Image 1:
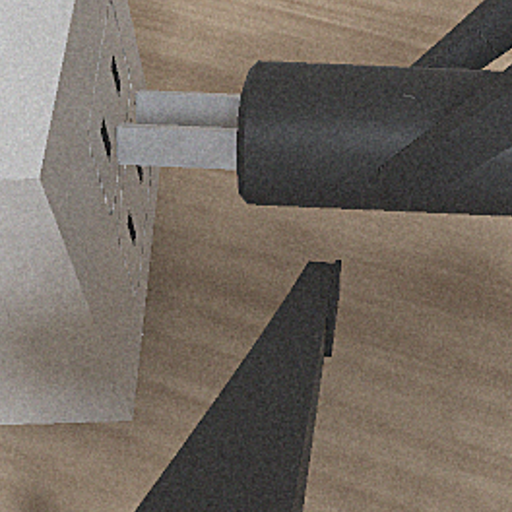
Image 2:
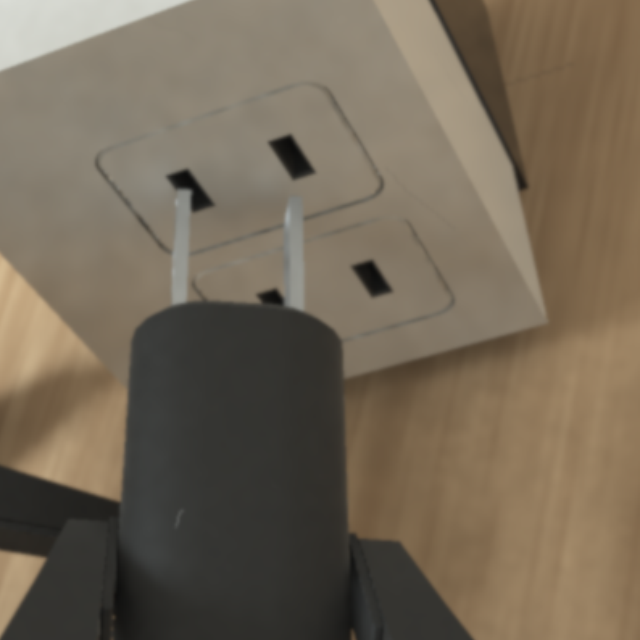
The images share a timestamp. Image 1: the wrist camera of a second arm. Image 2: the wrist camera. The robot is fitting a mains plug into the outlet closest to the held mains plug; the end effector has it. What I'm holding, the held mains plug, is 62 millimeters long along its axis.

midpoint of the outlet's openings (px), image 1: (111, 106)
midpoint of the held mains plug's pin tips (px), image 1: (126, 125)
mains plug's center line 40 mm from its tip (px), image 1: (378, 136)
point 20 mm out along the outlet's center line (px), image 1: (238, 104)
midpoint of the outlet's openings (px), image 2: (240, 174)
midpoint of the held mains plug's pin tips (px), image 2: (237, 207)
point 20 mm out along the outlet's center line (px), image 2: (252, 318)
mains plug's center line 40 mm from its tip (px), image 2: (232, 527)
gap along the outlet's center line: 2.2 mm
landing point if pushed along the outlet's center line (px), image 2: (236, 192)
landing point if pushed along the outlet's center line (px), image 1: (112, 126)
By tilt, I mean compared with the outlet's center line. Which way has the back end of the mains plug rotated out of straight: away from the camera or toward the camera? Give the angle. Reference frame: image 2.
Away from the camera, 2°
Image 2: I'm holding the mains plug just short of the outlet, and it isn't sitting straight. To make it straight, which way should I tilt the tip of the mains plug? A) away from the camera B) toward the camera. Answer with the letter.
A
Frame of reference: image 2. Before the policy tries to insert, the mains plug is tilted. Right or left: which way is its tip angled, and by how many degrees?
Right, 4 degrees
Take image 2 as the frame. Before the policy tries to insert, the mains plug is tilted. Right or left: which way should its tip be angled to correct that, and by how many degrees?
Left, 4 degrees
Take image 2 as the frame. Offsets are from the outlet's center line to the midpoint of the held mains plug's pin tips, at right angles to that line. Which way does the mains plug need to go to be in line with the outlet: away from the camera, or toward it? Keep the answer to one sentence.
It needs to go toward the camera.
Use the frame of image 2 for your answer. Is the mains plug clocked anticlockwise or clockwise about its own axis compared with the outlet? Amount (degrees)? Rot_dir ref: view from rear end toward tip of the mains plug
clockwise, 28°
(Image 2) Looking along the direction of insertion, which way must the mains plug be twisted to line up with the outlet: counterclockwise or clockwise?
counterclockwise
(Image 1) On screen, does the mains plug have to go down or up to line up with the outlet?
Up
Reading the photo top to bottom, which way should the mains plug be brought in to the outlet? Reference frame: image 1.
Toward the top
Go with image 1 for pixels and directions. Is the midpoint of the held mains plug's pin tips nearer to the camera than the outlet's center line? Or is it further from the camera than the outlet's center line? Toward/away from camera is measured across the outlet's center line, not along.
further
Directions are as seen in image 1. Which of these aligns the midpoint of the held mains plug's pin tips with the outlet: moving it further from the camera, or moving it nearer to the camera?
nearer
